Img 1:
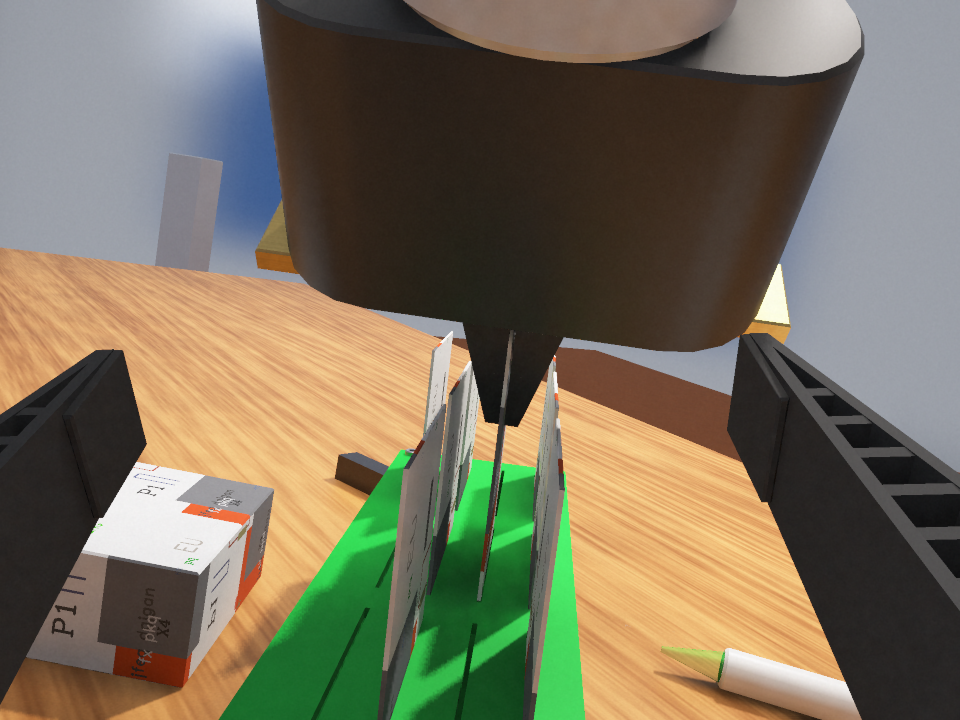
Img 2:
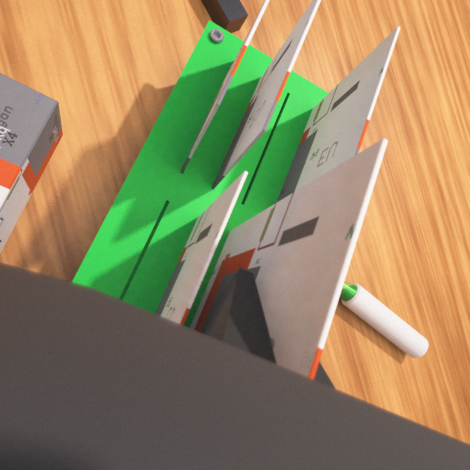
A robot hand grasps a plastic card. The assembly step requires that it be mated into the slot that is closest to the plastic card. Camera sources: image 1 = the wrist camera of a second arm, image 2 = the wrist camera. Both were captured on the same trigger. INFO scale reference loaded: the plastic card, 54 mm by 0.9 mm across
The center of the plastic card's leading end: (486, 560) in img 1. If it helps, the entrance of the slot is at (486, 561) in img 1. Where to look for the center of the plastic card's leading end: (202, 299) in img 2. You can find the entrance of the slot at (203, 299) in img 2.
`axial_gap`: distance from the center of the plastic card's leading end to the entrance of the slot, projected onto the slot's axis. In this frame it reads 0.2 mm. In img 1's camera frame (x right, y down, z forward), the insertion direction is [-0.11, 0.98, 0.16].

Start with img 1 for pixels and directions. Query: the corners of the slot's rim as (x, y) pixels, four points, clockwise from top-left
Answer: (490, 529), (494, 529), (481, 600), (476, 600)

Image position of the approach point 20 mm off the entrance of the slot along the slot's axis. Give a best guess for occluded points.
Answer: (494, 493)

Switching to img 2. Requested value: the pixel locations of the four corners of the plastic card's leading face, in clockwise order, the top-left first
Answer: (228, 234), (230, 235), (174, 370), (171, 369)

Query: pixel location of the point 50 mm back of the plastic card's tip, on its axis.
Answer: (251, 297)

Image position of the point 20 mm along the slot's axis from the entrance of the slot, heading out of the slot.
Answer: (217, 298)

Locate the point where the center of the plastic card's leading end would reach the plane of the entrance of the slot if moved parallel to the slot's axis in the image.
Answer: (202, 299)

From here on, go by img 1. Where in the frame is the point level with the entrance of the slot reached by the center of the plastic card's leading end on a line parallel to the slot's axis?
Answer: (486, 561)

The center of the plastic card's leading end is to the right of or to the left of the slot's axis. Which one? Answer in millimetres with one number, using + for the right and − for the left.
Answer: 0

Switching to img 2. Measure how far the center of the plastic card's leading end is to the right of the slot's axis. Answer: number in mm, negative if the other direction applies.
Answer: 0
